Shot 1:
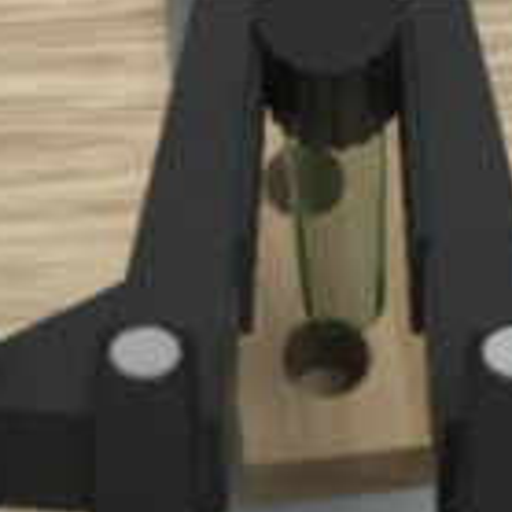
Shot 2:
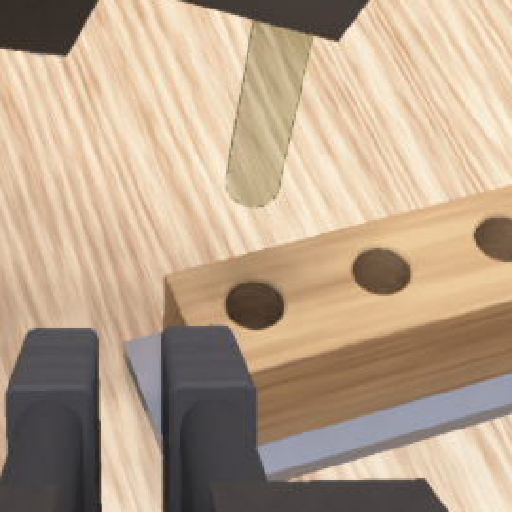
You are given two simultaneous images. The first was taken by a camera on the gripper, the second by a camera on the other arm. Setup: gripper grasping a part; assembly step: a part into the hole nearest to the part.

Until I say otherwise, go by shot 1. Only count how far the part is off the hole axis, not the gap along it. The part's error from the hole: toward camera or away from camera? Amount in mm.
Toward camera, 4.3 mm.
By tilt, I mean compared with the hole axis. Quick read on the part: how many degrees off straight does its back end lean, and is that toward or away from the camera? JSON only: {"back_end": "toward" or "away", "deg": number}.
{"back_end": "away", "deg": 4}
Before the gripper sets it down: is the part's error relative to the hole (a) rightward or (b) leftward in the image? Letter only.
a
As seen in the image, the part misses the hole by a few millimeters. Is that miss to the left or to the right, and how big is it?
To the right, 2.2 mm
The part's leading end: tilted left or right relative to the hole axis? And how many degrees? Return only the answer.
2° right
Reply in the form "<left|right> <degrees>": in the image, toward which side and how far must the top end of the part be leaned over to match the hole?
right 2
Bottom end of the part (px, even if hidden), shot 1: (344, 299)
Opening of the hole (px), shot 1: (327, 356)
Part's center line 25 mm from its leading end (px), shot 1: (339, 211)
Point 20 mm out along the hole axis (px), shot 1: (326, 315)
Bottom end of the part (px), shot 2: (251, 189)
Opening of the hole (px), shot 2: (254, 303)
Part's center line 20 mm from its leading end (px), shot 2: (267, 107)
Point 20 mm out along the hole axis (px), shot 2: (262, 244)
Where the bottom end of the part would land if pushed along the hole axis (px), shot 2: (237, 315)
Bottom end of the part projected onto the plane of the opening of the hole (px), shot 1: (342, 383)
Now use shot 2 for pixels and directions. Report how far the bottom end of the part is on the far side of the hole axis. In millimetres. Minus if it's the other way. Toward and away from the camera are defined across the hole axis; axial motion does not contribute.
-3.5
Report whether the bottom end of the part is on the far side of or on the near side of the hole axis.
Near side
